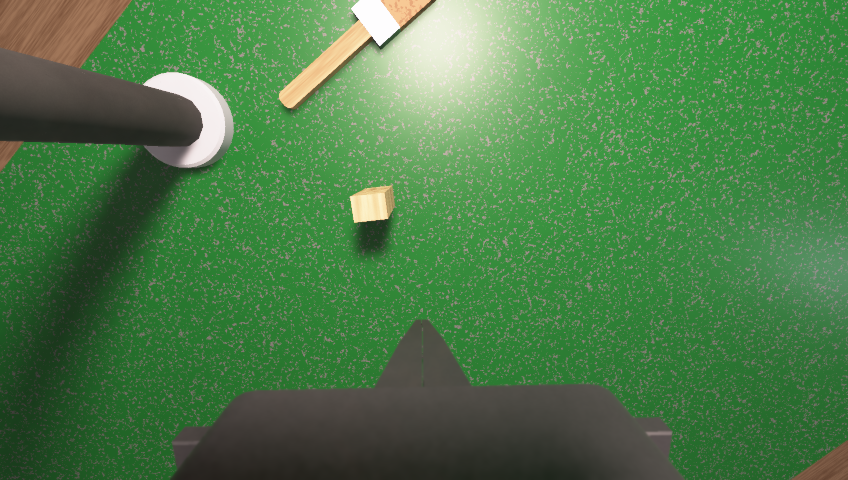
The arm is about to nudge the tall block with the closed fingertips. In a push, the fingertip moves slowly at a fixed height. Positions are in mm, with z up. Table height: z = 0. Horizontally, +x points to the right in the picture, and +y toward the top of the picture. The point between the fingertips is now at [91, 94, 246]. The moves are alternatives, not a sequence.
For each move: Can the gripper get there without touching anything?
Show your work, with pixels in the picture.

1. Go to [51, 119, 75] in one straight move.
Path of the gripper's tip: [422, 326] to [374, 214]
Height above the table: 246 mm to 75 mm
After 163 mm, a finger hits the tall block at [376, 216].
Answer: No

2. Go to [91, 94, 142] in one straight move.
Path of the gripper's tip: [422, 326] to [421, 262]
Height above the table: 246 mm to 142 mm
Nothing is in the way.
Answer: Yes

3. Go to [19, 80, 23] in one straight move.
Path of the gripper's tip: [422, 326] to [351, 243]
Height above the table: 246 mm to 23 mm
Nothing is in the way.
Answer: Yes
